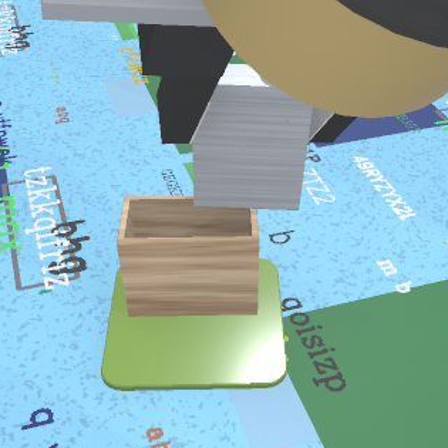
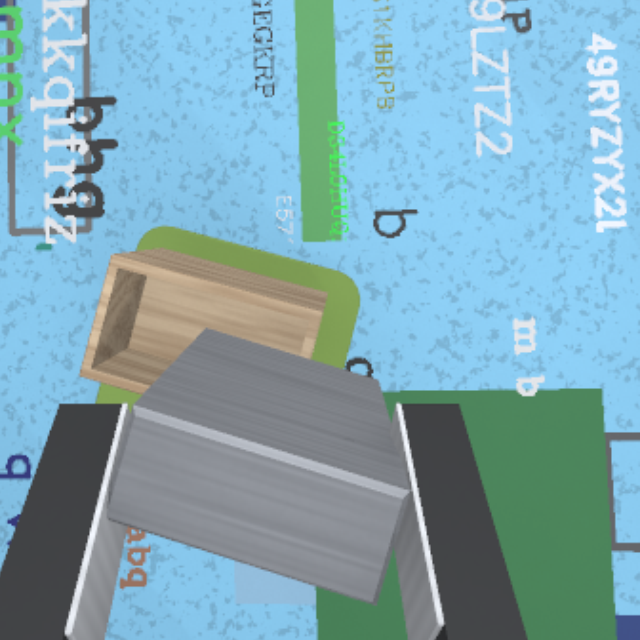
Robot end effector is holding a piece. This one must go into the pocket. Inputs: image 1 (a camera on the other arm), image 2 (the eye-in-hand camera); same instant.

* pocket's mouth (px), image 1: x=189, y=217
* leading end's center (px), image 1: x=246, y=196
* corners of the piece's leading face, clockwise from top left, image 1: x=197, y=183, x=294, y=187, x=296, y=210, x=195, y=206
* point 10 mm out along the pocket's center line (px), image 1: x=187, y=191
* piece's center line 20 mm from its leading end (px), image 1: x=249, y=141
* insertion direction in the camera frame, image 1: [0.01, 0.68, 0.73]
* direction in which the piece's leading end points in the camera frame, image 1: [-0.04, 0.66, 0.75]
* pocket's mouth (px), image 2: x=198, y=345
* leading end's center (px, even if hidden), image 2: x=281, y=387
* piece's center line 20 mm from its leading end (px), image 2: x=270, y=432
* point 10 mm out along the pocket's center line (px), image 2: x=184, y=356
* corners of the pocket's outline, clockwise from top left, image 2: x=117, y=267, x=309, y=320, x=282, y=425, x=90, y=369
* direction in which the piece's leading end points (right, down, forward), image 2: [0.04, 0.00, 1.00]
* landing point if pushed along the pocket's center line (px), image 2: x=286, y=375
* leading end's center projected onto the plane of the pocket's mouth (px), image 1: x=246, y=218

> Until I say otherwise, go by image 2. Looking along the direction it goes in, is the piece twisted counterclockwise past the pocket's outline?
No.

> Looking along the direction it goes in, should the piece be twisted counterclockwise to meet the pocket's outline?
Yes.

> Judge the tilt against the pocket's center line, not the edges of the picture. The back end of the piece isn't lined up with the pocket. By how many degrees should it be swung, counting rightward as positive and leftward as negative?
-2°

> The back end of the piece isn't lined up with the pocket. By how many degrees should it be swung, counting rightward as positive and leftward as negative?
-2°

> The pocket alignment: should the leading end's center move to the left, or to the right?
left

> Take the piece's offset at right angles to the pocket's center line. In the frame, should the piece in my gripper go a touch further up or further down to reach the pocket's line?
up

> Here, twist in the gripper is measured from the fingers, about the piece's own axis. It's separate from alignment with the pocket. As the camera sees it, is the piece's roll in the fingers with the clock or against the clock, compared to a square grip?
with the clock

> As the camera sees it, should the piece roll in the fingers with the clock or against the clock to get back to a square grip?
against the clock

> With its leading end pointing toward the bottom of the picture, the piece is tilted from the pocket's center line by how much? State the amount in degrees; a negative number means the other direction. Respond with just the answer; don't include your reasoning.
-3

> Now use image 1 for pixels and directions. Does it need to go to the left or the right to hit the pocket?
left

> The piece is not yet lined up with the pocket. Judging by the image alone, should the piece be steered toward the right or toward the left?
Toward the left

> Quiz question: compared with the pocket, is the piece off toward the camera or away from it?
Toward it

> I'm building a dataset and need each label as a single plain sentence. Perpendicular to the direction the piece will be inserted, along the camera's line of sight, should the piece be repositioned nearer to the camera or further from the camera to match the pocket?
It should be repositioned further from the camera.

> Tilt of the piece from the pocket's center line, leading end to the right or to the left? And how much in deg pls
left, 3 degrees

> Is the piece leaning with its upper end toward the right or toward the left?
Its upper end is leaning toward the right.
